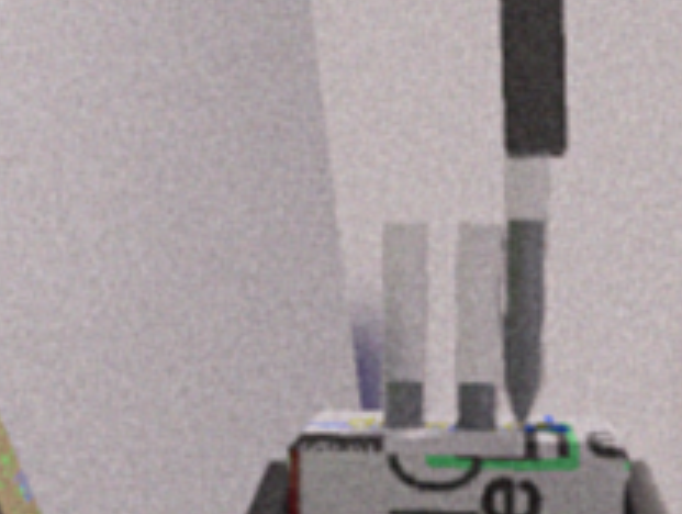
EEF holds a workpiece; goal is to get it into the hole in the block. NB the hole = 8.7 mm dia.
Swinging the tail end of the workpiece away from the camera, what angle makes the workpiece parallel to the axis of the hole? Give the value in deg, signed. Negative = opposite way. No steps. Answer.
1
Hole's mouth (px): (548, 428)
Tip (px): (521, 426)
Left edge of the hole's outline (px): (524, 427)
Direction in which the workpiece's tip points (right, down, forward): [-0.02, 1.00, 0.09]
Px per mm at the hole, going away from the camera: 1.4
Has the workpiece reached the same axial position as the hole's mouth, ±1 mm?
Yes
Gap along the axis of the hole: 0.2 mm
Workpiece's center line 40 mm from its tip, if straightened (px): (525, 209)
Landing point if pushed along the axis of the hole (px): (521, 427)
